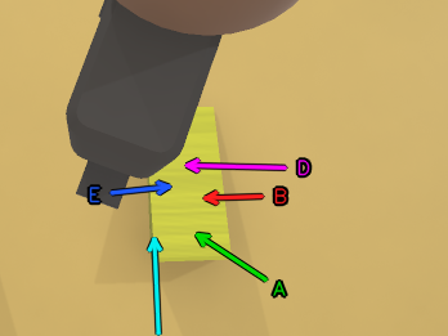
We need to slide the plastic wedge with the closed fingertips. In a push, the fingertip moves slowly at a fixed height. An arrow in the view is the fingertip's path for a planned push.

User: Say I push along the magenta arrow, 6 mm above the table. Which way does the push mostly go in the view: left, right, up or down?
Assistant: left

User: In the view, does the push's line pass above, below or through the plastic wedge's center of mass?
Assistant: Above it

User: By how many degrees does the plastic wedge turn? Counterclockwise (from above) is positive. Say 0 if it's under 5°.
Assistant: 32
